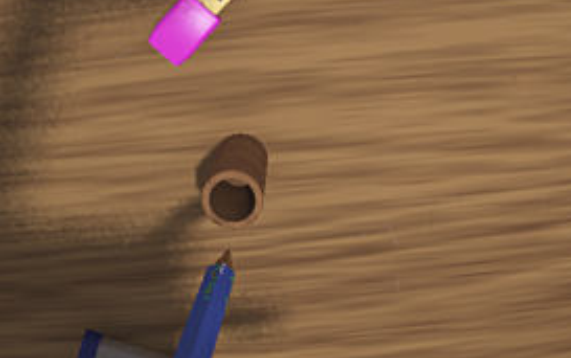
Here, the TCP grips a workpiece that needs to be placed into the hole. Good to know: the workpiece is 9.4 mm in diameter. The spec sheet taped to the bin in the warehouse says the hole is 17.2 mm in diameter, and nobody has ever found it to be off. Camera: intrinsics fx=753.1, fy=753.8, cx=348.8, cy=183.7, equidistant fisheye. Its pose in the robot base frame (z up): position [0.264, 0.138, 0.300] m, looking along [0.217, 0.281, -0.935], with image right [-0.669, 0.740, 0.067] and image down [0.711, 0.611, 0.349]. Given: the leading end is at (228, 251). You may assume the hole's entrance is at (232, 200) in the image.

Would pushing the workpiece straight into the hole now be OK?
Not yet. Swing the workpiece's back end 4 degrees right, pivoting on its leading end. Then guide it straight in.
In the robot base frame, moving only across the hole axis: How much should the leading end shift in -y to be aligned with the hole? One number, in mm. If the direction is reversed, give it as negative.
2
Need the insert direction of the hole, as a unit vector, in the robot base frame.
[0.00, 0.00, -1.00]
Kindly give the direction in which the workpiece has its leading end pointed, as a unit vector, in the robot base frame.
[-0.02, 0.06, -1.00]
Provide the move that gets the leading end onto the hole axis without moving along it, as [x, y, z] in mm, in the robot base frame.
[0.9, -1.9, 0.0]
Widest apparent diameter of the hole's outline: 47 px
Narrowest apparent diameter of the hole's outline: 44 px
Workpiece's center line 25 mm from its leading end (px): (216, 288)
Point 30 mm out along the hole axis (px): (225, 234)
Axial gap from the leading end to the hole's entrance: 42 mm
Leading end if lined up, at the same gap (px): (221, 249)
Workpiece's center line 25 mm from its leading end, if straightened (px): (221, 289)
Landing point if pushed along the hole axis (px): (237, 201)
